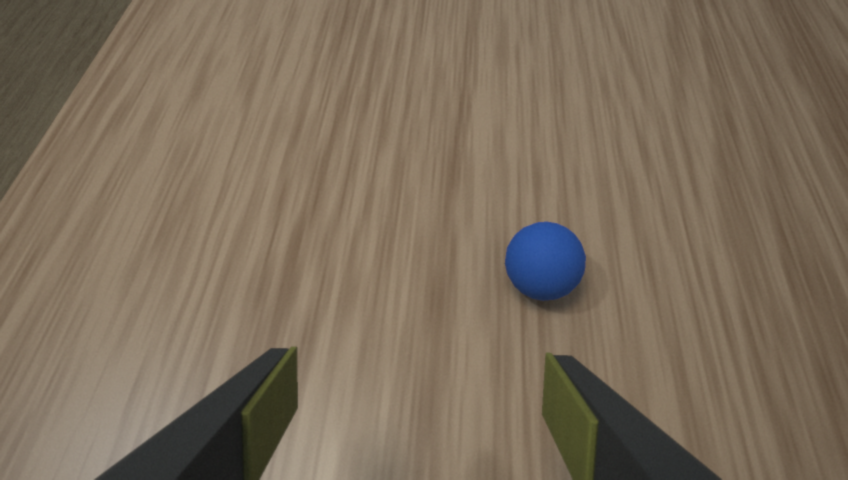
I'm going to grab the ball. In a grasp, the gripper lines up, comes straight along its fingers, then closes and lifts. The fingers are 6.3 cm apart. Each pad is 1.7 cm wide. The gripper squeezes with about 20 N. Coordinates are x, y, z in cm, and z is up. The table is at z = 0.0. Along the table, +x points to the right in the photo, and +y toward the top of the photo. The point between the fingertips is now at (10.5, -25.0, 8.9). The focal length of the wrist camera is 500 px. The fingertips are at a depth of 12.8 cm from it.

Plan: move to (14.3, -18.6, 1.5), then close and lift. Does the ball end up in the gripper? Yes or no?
No

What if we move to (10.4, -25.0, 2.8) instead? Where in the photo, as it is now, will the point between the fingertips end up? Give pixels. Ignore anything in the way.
(415, 429)

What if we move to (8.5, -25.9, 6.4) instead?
(349, 433)

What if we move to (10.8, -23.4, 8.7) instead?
(429, 322)

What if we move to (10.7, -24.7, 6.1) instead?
(424, 395)
